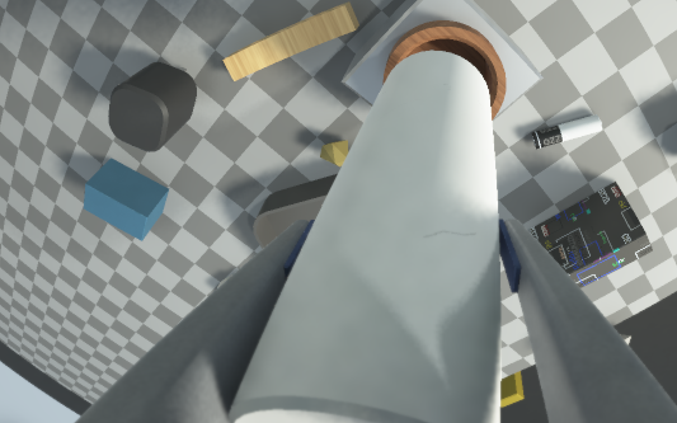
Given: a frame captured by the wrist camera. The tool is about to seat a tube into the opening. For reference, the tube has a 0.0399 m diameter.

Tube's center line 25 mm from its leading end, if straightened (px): (437, 130)
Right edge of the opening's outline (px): (492, 82)

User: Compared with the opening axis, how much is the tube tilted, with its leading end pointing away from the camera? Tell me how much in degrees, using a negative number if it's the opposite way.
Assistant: 0
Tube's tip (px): (435, 101)

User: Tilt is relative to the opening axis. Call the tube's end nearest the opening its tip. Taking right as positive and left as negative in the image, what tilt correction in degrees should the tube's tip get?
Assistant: -6°

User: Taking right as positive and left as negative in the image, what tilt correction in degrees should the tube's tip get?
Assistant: -6°
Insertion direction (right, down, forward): [0.08, -0.64, 0.76]

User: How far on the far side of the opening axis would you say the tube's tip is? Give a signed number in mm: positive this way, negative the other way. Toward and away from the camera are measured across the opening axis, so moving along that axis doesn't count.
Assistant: -3.5
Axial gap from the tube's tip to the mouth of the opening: 26.2 mm
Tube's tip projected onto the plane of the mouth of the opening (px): (434, 79)
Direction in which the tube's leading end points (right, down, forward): [0.18, -0.65, 0.74]
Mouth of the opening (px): (445, 86)
